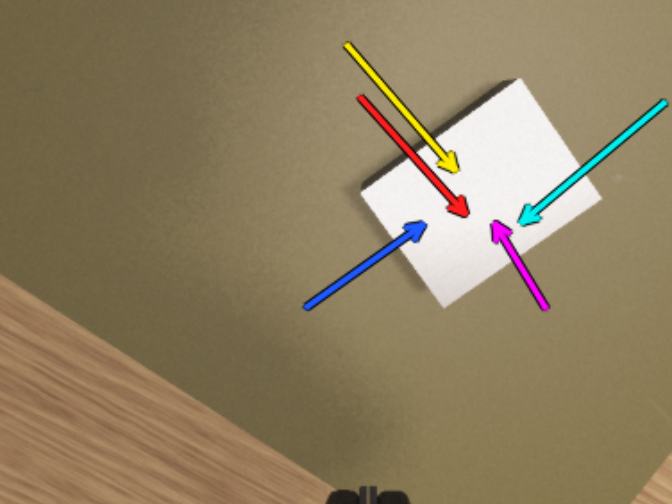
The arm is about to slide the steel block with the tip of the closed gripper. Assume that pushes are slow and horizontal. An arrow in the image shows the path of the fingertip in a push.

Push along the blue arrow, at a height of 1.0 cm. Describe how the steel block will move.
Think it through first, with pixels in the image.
The push goes from [306, 307] to [422, 225].
In the image, it goes mostly right.
The center of mass is at [474, 190].
The push's line passes through the center of mass.
Pushing right, through the center of mass, slides it with almost no turn.
Answer: It slides along with almost no turn.
